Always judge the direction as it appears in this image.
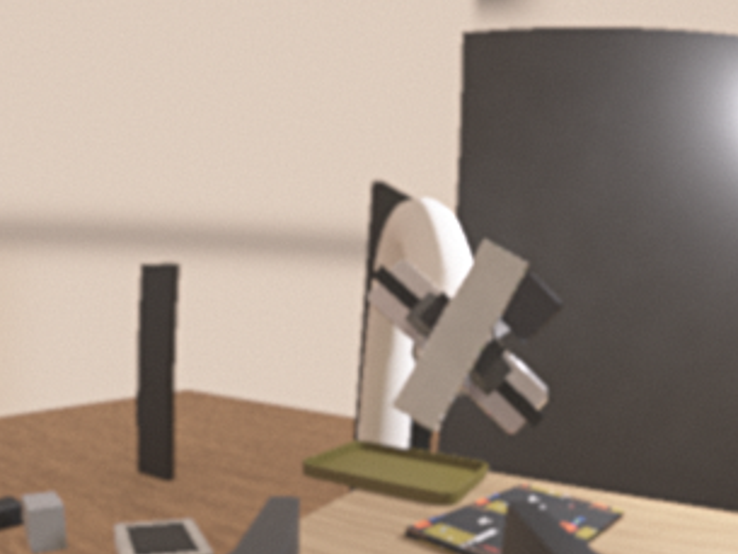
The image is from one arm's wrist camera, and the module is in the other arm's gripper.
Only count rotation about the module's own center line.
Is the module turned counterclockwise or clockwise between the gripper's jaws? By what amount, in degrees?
counterclockwise, 13°
